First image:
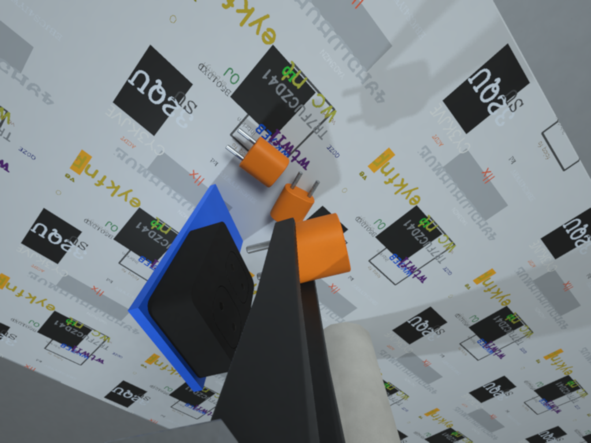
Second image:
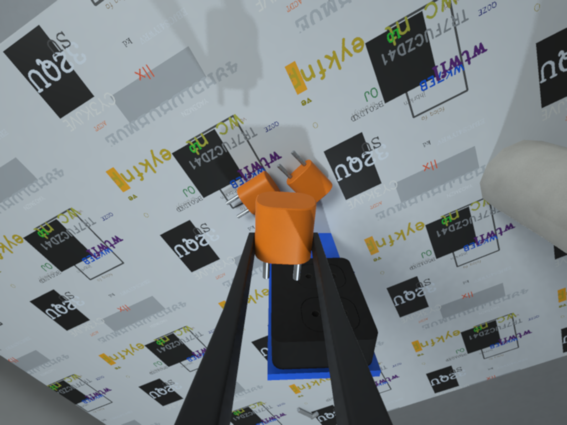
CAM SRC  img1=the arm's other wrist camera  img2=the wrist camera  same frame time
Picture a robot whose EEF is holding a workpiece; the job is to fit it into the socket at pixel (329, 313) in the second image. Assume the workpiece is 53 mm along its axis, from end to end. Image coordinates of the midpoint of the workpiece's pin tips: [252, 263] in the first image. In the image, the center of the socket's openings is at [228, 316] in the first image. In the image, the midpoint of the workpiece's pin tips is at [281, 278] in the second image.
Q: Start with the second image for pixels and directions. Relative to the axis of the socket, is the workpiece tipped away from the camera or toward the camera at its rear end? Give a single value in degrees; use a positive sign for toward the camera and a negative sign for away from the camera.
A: -2

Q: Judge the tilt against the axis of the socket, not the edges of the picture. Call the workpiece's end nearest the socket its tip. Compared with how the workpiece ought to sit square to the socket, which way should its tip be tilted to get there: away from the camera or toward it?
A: Away from the camera

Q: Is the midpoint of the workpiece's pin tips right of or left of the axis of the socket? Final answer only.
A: left

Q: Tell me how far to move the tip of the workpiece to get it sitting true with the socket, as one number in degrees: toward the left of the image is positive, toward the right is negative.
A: -3°
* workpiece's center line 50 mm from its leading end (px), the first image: [338, 243]
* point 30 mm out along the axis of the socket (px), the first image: [273, 305]
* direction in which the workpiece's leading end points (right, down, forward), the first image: [-0.97, 0.24, 0.08]
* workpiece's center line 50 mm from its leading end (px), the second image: [285, 204]
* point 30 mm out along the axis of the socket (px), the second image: [333, 277]
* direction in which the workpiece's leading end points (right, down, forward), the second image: [-0.06, 0.91, 0.41]
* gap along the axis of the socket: 29.1 mm
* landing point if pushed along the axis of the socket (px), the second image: [281, 312]
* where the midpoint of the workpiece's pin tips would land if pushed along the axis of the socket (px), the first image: [206, 276]
